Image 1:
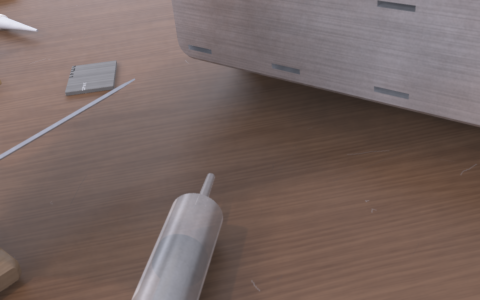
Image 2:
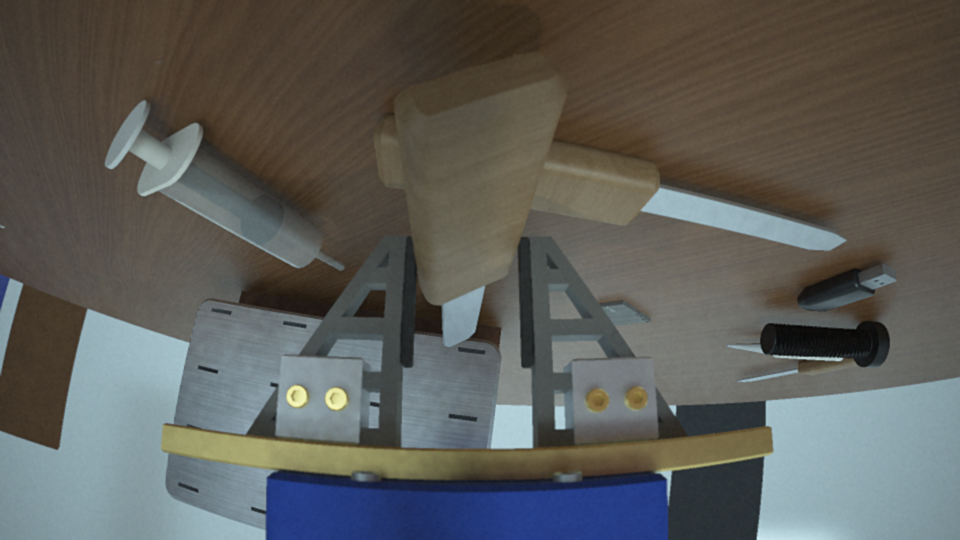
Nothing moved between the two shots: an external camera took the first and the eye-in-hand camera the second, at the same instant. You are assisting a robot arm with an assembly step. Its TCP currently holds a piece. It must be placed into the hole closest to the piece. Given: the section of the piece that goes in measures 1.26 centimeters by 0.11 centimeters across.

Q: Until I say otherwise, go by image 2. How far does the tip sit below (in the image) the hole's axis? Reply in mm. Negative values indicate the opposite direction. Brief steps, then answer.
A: Tip at (458, 342), hole at (471, 350)
Gap along the axis ≈ 47.0 mm
Pushed straight in, it lands at (460, 361)
Its miss has a component of 10.4 px down in the image
Scale that way ≈ 2.02 px/mm
Offset = 10.4 / 2.02 = 5.1 mm
=> 5.1

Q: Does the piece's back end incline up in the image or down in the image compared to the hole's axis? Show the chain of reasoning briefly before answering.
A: Tip at (458, 342)
50 mm back along its center line: (462, 303)
If it were straight, that would be at (454, 307)
The difference has a component of 4.6 px up in the image
At about 3.35 px/mm, that's 4.6 / 3.35 = 1.4 mm
Its back end leans asin(1.4 / 50) = 2° that way, so its tip points down in the image
=> Up

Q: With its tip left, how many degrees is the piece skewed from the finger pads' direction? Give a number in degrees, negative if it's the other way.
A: 2

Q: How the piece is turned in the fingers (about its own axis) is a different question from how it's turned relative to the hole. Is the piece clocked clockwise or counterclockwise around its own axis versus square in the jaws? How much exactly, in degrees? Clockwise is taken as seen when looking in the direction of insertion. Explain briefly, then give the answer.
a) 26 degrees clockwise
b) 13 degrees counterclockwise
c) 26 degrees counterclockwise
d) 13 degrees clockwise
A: Across its tip, its midline runs from (449, 346) to (468, 337)
Square in the fingers, that would run from (448, 341) to (469, 342)
So it's rolled about 26° counterclockwise
=> c

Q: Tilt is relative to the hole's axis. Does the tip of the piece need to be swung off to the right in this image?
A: Yes.

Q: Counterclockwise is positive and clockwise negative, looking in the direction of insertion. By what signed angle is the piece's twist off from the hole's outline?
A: +33°

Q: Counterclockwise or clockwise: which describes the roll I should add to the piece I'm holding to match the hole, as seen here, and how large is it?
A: Clockwise, 33°.
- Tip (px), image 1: (130, 82)
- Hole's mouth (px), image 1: (199, 49)
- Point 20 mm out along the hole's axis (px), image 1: (170, 66)
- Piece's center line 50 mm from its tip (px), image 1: (22, 144)
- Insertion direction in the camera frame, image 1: [0.60, -0.48, 0.64]
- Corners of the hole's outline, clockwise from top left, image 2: (457, 346), (485, 350), (485, 354), (457, 351)
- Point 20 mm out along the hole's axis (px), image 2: (471, 342)
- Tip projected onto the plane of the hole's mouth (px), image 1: (205, 39)
